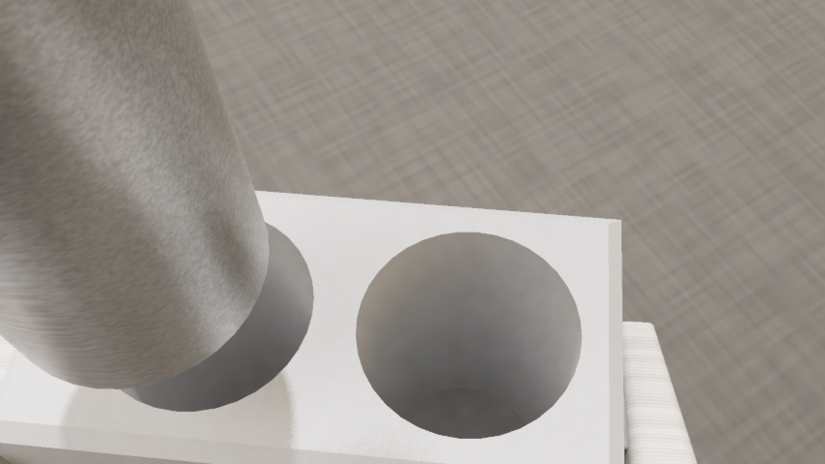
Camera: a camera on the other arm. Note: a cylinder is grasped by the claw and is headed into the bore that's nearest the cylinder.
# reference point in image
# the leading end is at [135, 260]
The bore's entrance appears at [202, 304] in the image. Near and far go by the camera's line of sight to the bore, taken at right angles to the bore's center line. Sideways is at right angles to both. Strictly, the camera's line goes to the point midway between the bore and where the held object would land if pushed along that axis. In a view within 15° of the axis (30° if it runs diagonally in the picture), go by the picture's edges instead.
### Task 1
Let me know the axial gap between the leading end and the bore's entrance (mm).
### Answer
20.4 mm

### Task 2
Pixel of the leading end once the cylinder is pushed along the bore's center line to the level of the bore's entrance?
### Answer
[187, 346]

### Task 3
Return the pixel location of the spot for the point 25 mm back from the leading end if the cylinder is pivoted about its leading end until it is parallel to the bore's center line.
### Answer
[31, 89]

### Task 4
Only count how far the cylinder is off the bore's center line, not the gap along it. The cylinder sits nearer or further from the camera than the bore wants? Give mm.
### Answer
Nearer, 3.9 mm.

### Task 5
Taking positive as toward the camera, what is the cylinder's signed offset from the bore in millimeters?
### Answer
+3.9 mm

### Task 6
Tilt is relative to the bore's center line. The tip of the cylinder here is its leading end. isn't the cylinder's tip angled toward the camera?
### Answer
no

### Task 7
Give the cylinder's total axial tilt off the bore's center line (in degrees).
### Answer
2.6 degrees
